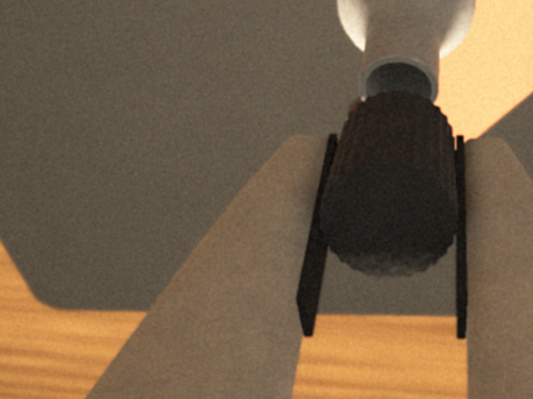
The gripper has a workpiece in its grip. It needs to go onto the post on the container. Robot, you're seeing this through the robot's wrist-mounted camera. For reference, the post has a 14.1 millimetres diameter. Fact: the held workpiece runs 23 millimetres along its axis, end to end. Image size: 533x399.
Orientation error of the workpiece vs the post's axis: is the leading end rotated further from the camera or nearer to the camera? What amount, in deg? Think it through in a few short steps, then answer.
If it were straight, the workpiece would be seen about 43° from end-on
It's seen about 27° from end-on
Its tail end leans 43 - 27 = 16° nearer to the camera, so its leading end points further from the camera
=> Further, 16°
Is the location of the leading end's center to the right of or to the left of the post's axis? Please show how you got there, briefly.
Leading end at (398, 142), post at (398, 89)
Gap along the axis ≈ 10.9 mm
Pushed straight on, it lands at (401, 100)
Its miss has a component of 4.0 px to the right
Scale that way ≈ 5.77 px/mm
Offset = 4.0 / 5.77 = 0.7 mm
=> Right
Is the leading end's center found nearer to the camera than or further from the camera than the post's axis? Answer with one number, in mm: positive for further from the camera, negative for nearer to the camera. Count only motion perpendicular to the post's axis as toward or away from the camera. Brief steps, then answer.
Leading end at (398, 142), post at (398, 89)
Gap along the axis ≈ 10.9 mm
Pushed straight on, it lands at (401, 100)
Its miss has a component of 10.5 px further from the camera
Scale that way ≈ 4.49 px/mm
Offset = 10.5 / 4.49 = 2.3 mm
=> 2.3
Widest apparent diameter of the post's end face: 81 px
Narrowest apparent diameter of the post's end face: 63 px
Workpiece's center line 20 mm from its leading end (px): (390, 208)
